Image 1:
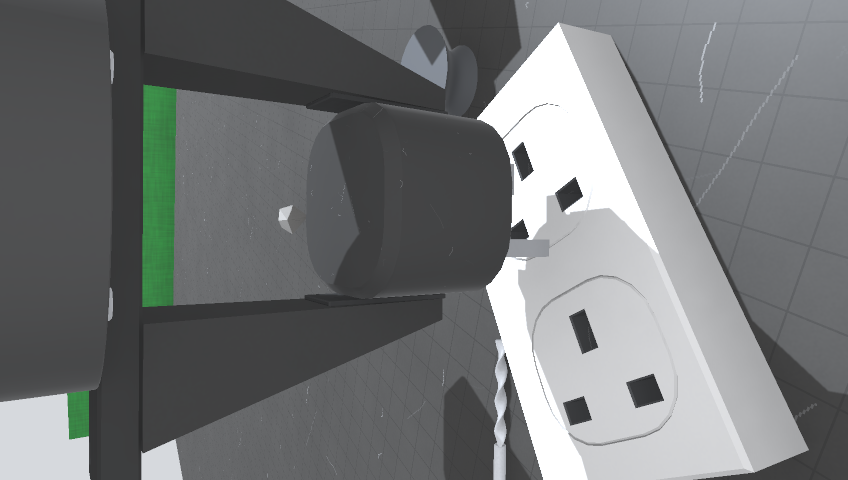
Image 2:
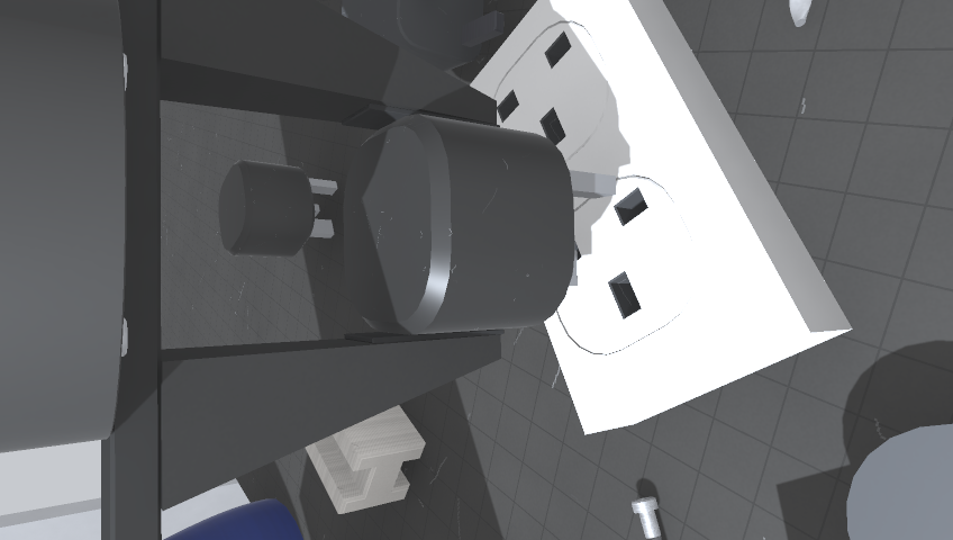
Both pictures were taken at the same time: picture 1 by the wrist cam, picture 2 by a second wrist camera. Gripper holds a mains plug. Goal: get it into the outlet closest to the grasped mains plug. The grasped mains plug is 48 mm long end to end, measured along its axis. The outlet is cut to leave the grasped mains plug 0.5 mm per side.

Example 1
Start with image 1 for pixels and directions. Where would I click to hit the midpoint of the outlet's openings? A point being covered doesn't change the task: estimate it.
x=530, y=184

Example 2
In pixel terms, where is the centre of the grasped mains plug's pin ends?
x=509, y=209

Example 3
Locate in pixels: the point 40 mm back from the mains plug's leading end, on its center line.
x=373, y=203

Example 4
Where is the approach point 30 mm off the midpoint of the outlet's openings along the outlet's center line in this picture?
x=436, y=180

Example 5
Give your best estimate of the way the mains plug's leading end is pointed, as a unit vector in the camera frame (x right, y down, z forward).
[0.82, 0.00, 0.57]

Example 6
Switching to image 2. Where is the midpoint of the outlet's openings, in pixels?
x=611, y=266

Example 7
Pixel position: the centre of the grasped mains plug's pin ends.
x=571, y=235

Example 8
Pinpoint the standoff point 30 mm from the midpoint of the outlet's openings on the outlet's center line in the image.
x=518, y=262

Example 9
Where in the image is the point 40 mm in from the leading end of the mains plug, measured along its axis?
x=419, y=228

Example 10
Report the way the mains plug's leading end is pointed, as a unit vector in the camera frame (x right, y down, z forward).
[0.82, 0.00, 0.57]

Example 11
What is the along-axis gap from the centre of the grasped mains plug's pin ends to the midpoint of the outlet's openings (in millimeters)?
10.0 mm

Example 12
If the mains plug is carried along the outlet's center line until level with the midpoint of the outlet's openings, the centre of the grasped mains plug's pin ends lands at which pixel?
x=600, y=238

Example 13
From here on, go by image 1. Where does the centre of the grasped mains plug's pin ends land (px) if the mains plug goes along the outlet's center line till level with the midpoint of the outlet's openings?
x=539, y=209

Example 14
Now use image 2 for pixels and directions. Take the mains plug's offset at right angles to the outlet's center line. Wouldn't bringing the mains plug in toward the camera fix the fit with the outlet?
Yes

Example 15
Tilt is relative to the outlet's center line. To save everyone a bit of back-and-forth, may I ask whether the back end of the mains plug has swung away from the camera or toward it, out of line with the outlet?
Away

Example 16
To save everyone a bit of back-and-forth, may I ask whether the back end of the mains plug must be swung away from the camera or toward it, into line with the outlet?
Toward

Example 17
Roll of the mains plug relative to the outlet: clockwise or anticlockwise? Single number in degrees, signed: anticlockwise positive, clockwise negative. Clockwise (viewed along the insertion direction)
-27

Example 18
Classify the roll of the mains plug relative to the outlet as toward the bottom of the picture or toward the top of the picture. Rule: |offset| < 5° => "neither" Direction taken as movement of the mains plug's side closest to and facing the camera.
Down

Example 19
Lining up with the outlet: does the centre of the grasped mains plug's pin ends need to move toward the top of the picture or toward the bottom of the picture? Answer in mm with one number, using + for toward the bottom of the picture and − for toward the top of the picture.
+6.5

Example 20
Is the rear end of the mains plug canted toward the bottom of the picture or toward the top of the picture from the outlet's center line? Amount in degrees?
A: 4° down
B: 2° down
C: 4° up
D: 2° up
B

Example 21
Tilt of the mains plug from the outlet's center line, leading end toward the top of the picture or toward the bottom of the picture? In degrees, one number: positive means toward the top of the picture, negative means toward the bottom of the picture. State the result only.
+2

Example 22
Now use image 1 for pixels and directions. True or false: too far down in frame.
True

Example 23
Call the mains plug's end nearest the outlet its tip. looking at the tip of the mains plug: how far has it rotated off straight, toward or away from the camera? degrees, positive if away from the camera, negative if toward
+4°

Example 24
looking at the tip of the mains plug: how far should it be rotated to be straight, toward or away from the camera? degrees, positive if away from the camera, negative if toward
-4°
